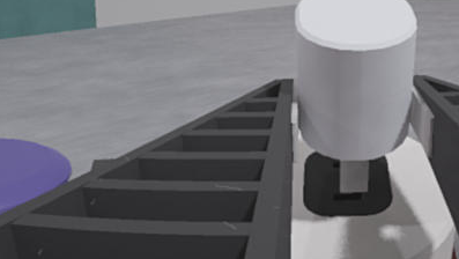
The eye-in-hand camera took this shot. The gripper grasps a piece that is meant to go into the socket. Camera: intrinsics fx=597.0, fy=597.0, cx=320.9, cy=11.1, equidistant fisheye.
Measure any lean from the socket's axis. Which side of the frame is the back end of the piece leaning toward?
Right
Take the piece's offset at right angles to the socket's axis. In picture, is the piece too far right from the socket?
Yes
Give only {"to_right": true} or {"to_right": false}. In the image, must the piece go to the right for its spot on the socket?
{"to_right": false}
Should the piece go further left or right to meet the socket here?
left
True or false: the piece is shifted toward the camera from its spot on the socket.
True
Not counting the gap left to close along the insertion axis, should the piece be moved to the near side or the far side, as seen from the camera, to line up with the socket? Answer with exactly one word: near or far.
far
